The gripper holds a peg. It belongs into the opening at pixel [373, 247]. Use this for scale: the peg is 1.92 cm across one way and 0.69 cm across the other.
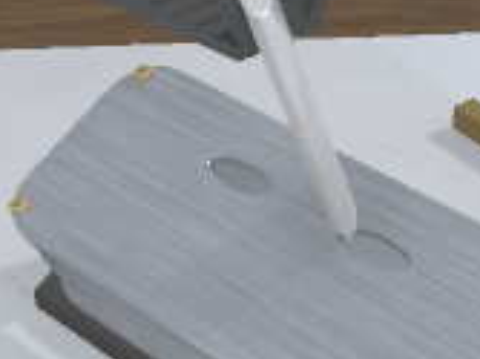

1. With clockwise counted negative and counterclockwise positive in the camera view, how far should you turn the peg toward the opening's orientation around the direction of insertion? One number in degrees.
+35°
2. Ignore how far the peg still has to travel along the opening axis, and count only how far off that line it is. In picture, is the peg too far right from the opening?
No
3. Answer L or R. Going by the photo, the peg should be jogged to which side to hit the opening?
R
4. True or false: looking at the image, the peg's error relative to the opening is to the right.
False
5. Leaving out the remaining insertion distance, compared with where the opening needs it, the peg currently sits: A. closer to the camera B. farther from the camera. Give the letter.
B
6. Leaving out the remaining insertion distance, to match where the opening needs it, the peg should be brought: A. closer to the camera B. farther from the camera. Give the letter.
A
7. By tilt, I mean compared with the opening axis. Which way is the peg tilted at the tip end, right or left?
Left
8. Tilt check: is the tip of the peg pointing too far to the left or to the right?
left
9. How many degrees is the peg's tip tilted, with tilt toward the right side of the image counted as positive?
-2°
